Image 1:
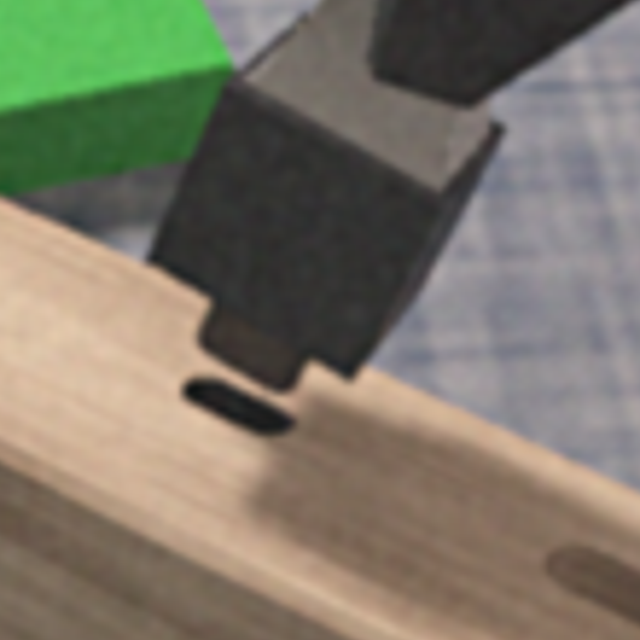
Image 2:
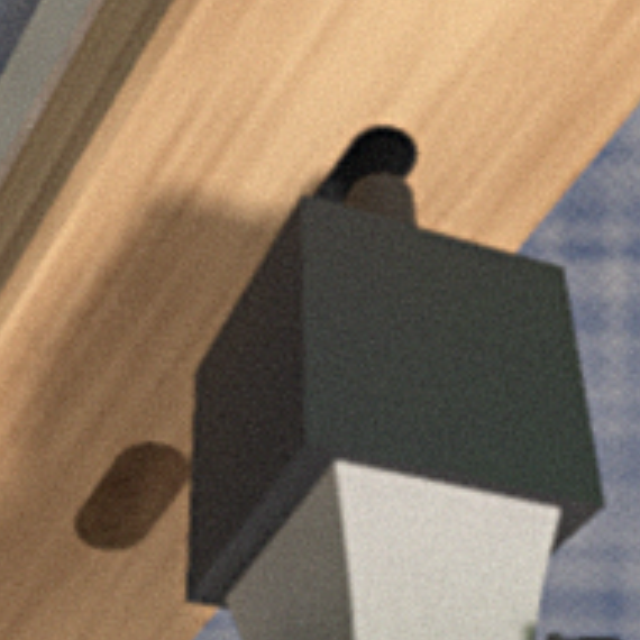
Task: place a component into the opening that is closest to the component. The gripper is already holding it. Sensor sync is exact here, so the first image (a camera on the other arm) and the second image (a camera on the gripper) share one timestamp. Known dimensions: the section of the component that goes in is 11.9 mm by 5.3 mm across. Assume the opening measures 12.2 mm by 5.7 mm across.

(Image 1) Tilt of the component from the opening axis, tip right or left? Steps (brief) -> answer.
Tip at (244, 362)
30 mm back along its center line: (362, 124)
If it were straight, that would be at (288, 104)
The difference has a component of 76.8 px right
At about 10.61 px/mm, that's 76.8 / 10.61 = 7.2 mm
Its tail end leans asin(7.2 / 30) = 14° that way, so its tip points left
Answer: left

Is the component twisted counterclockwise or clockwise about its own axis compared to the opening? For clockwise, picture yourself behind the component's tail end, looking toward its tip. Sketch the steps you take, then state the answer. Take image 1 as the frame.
Across its tip, its midline runs from (197, 335) to (291, 390)
Matched to the opening, that would run from (201, 331) to (288, 394)
So it's rolled about 9° counterclockwise
Answer: counterclockwise
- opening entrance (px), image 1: (237, 406)
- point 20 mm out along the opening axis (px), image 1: (265, 241)
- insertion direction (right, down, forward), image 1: [-0.13, 0.78, 0.62]
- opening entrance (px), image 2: (361, 183)
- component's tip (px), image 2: (365, 218)
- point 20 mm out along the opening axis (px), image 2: (378, 324)
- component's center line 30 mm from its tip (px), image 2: (383, 529)
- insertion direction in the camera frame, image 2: [-0.04, -0.60, 0.80]
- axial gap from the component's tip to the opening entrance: 5.4 mm
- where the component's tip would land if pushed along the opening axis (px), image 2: (361, 183)
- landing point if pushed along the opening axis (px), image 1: (237, 405)
